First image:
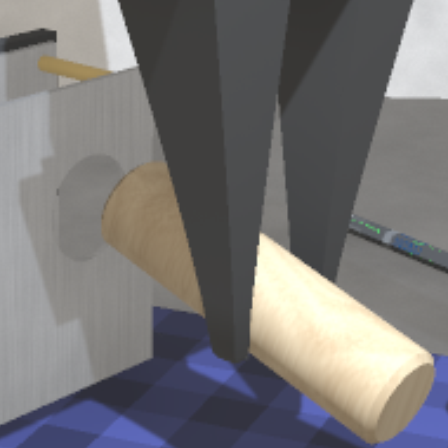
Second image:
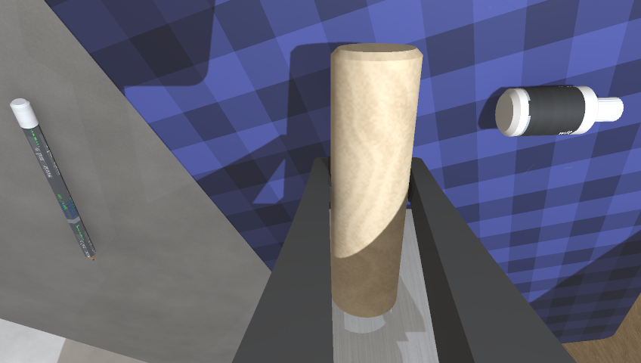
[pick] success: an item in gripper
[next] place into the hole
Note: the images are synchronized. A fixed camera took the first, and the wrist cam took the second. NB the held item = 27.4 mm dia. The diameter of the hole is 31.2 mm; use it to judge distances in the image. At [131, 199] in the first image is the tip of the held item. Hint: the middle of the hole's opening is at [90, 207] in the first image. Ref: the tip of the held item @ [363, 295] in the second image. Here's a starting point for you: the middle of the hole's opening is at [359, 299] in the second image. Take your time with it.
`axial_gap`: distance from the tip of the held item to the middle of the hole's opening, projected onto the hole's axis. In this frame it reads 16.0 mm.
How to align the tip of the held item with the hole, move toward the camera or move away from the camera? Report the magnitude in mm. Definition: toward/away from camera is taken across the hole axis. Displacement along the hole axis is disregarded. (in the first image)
Away, 3 mm
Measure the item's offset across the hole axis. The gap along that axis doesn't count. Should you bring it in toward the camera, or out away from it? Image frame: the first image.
Out away from it
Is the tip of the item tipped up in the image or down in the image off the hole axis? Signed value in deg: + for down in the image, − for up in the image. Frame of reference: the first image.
-17
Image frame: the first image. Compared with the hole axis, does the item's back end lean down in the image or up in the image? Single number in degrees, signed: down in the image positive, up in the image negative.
17
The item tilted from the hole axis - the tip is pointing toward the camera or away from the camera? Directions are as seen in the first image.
Toward
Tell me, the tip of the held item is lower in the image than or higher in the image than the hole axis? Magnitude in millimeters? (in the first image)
Higher, 6 mm
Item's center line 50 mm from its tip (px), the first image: [263, 297]
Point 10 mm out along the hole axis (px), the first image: [116, 215]
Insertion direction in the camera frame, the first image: [-0.75, -0.16, 0.65]
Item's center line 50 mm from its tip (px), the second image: [368, 190]
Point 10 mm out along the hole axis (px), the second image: [361, 288]
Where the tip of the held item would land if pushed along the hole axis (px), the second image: [360, 312]
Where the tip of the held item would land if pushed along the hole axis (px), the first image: [91, 187]
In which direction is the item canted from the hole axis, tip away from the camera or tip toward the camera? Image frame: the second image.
Toward
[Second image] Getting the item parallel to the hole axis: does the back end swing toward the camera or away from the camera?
Toward
